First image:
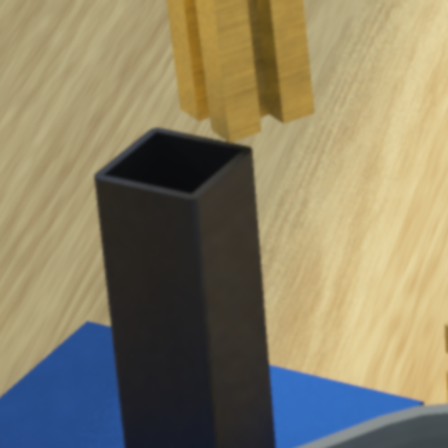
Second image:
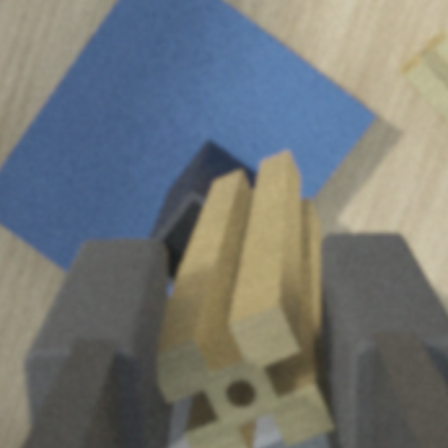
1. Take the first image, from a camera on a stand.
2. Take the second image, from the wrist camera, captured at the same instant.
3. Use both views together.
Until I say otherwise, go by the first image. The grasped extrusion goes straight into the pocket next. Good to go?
Not yet. Roll the grasped extrusion 29° counterclockwise, as seen from its tail end. Move the grasped extrusion 11.7 mm left and 11.5 mm towards the camera. Then guide it straight in.
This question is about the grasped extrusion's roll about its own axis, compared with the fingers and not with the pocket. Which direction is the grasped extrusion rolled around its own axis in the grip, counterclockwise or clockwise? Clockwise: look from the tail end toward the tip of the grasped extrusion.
counterclockwise
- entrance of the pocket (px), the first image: (173, 162)
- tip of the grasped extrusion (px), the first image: (247, 111)
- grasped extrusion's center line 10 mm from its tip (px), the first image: (240, 51)
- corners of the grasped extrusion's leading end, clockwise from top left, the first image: (180, 109), (263, 80), (314, 113), (230, 143)
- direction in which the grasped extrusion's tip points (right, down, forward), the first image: [0.05, 0.84, 0.54]
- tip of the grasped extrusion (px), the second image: (267, 201)
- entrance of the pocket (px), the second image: (201, 253)
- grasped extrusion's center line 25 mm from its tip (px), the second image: (263, 234)
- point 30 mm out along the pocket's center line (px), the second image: (191, 303)
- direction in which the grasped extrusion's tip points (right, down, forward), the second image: [0.07, -0.26, 0.96]
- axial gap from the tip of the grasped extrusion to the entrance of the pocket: 1.8 mm
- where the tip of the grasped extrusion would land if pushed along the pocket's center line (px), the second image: (267, 199)
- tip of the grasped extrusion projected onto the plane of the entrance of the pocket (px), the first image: (248, 121)
